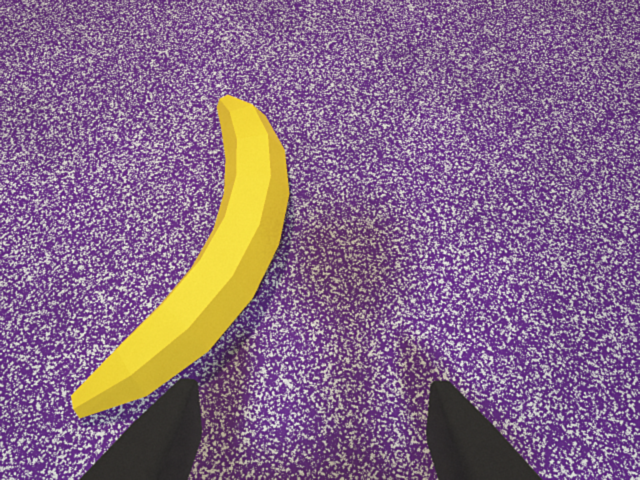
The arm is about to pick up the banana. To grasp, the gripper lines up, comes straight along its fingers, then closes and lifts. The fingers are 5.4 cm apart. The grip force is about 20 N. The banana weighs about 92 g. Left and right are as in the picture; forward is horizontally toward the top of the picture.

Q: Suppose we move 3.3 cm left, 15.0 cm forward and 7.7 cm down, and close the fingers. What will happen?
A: It's held firmly, and lifts cleanly.

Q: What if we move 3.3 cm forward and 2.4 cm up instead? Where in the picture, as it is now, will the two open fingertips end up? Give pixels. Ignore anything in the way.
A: [196, 237] and [432, 239]

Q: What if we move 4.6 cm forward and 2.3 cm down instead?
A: [231, 276] and [398, 277]

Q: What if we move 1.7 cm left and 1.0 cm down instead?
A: [142, 415] and [355, 417]

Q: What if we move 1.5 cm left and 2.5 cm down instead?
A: [164, 427] and [357, 428]

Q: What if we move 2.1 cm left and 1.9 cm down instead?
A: [134, 422] and [335, 424]
